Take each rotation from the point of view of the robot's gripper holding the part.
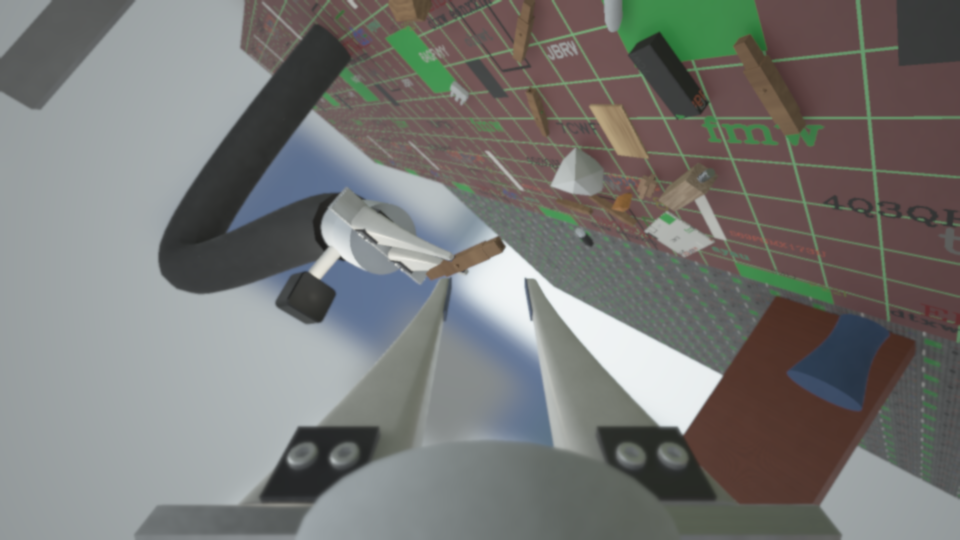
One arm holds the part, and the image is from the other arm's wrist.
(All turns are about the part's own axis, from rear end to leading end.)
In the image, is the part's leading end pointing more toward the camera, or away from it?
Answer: toward

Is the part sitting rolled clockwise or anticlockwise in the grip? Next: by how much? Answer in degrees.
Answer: anticlockwise, 19°
